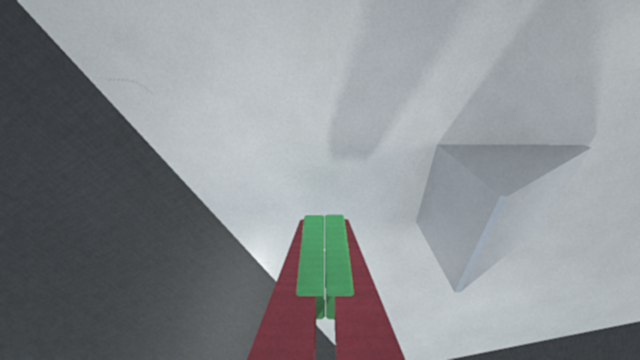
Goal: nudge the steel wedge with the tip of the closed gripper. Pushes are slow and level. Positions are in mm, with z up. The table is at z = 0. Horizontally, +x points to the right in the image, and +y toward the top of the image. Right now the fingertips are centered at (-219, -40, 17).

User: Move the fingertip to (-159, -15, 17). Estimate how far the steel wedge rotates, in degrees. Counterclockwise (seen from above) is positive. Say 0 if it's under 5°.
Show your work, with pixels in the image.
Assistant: The push goes from (324, 225) to (498, 171).
In the image, it goes mostly right.
The center of mass is at (491, 204). Projected to the push's height, it's at (498, 210).
The push's line passes above the center of mass.
Pushing right, above the center of mass, turns it clockwise.
Answer: -32
